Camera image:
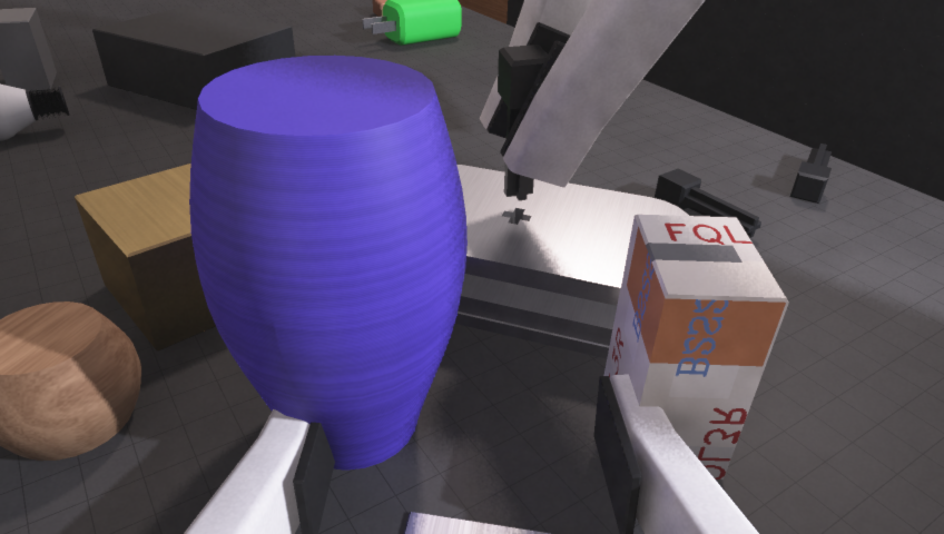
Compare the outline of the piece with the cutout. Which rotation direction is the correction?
Clockwise
